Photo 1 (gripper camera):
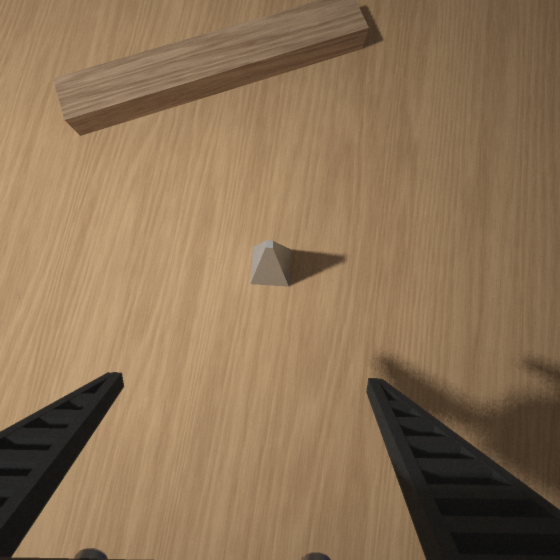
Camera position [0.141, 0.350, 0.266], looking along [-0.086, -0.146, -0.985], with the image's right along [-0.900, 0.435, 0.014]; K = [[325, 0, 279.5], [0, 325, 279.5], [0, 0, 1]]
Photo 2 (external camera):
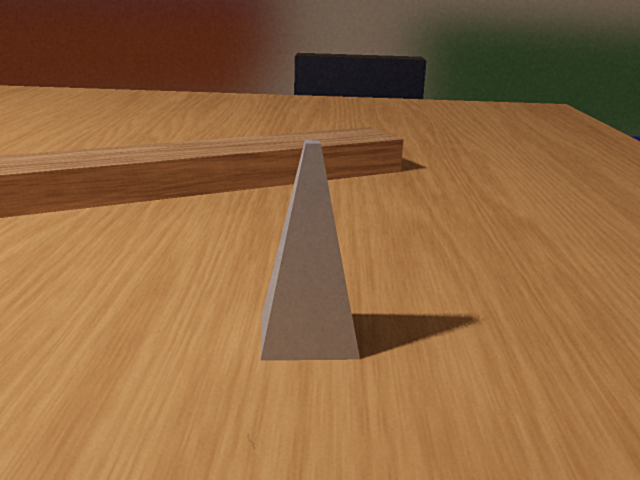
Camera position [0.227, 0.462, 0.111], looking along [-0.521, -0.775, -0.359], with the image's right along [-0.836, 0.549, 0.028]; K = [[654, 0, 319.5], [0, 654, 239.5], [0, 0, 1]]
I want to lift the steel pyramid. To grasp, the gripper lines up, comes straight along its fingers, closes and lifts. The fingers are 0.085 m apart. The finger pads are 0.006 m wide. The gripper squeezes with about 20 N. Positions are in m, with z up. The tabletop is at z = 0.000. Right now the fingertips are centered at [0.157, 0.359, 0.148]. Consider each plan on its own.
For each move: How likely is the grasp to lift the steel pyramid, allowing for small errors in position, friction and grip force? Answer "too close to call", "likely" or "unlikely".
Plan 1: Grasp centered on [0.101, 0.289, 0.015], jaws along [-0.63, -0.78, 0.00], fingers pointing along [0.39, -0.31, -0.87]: unlikely
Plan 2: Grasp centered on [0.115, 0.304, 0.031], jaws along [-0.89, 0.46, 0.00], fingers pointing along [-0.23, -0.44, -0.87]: likely
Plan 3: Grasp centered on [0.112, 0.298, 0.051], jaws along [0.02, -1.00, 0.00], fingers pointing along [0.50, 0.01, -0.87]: unlikely
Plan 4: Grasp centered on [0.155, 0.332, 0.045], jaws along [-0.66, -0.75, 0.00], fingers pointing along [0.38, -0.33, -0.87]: unlikely
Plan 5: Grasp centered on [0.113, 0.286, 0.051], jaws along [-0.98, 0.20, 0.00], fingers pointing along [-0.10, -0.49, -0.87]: too close to call
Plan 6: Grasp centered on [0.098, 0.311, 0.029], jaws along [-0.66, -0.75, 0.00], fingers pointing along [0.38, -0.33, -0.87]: unlikely
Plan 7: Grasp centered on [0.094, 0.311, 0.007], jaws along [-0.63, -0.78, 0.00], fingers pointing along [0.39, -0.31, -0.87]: unlikely
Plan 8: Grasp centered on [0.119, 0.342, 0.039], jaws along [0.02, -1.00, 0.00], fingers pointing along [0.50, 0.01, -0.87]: unlikely
